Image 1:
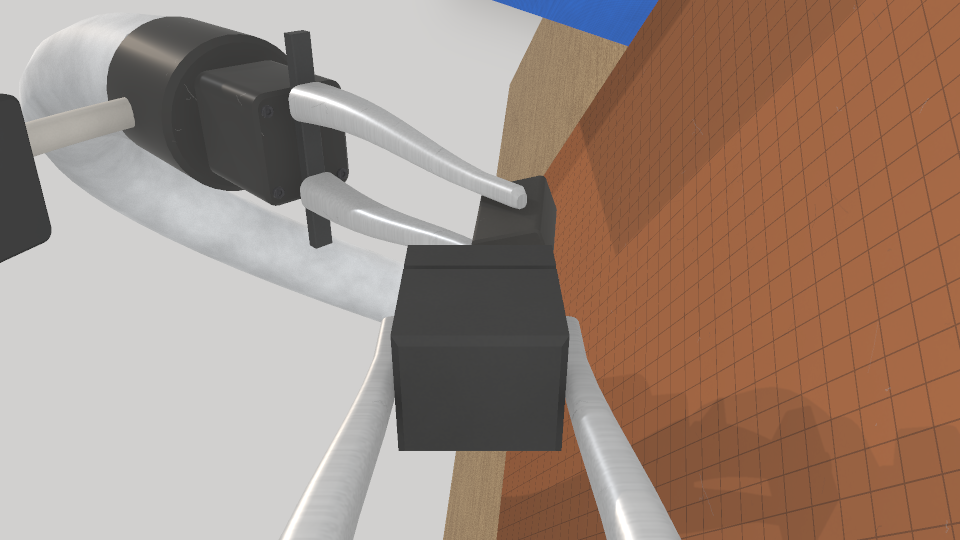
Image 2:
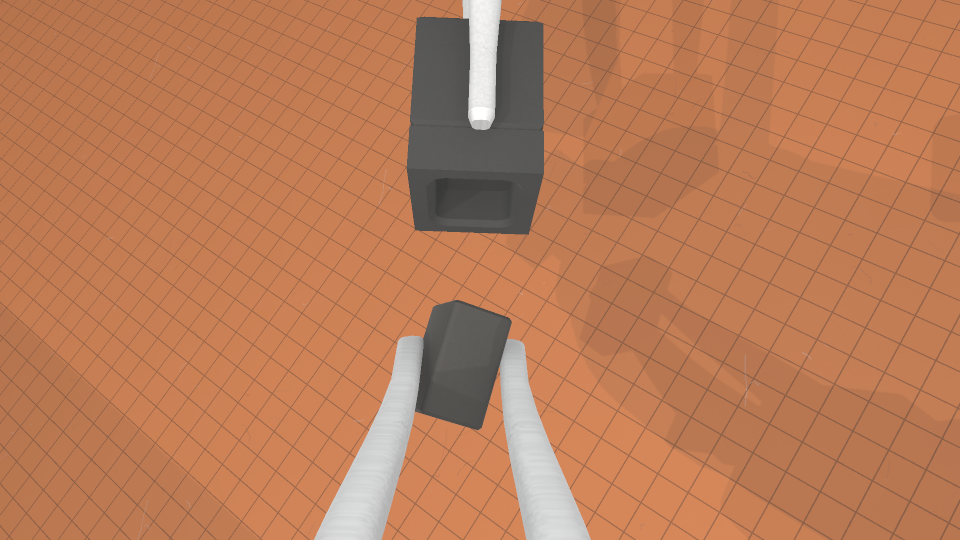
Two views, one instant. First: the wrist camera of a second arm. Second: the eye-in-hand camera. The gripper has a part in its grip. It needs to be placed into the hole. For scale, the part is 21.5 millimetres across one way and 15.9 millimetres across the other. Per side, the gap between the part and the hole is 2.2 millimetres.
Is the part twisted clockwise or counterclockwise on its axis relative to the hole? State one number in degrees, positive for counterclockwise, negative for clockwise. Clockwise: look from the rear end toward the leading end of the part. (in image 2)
-19

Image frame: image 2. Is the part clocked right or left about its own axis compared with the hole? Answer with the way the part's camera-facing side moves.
right

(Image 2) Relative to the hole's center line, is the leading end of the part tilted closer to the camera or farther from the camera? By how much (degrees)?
closer, 7 degrees

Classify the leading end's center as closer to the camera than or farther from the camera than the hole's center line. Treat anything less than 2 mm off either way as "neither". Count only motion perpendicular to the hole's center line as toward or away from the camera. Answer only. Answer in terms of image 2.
farther

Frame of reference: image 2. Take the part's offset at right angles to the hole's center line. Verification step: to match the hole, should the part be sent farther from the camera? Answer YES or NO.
NO

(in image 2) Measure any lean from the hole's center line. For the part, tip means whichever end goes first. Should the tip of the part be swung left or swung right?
It should be swung left.

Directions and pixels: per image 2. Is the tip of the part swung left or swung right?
It's swung right.

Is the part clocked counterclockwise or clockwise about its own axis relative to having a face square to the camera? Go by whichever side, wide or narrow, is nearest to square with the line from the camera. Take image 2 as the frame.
clockwise

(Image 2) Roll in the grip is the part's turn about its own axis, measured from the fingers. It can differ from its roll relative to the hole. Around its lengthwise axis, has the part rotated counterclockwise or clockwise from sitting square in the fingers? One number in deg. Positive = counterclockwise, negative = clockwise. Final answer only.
-18
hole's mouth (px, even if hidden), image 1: [479, 297]
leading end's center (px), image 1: [512, 256]
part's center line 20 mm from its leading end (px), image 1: [517, 214]
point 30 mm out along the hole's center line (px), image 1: [479, 247]
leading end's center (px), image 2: [471, 311]
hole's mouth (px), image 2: [473, 204]
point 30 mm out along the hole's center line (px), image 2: [469, 318]
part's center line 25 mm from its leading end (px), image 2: [443, 407]
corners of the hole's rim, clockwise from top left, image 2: [431, 180], [517, 183], [509, 226], [434, 223]
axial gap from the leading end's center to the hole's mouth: 25.5 mm
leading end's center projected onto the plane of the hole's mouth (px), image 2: [474, 219]
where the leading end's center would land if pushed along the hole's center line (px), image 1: [515, 299]
